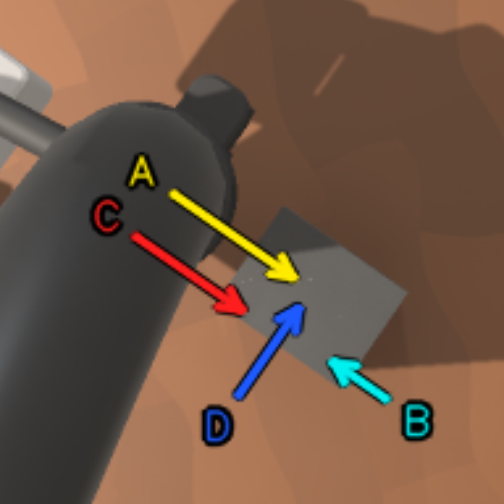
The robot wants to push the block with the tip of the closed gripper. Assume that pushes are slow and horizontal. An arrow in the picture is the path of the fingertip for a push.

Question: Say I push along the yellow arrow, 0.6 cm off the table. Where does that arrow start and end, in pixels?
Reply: From [173, 194] to [293, 277]

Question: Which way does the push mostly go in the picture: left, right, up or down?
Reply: right

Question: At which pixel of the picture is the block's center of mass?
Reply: [311, 293]

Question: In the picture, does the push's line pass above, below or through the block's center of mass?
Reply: Through it

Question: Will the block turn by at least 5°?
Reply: No.
